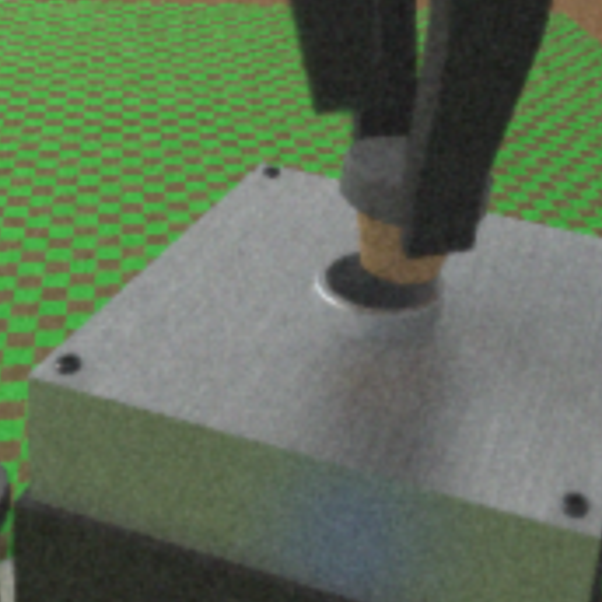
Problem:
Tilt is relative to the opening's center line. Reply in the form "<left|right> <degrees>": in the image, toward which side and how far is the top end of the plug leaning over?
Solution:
right 5

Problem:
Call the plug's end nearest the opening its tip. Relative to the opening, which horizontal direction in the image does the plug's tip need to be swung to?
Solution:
Right

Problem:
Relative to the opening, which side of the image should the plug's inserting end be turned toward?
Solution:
Right

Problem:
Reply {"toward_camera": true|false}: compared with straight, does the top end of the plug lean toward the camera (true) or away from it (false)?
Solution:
{"toward_camera": false}

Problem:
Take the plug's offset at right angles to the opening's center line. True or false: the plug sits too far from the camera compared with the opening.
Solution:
True

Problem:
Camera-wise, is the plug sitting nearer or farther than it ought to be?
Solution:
farther

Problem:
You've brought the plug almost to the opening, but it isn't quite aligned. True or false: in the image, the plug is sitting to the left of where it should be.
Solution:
False

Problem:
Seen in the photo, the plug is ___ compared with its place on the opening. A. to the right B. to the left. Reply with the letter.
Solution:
A
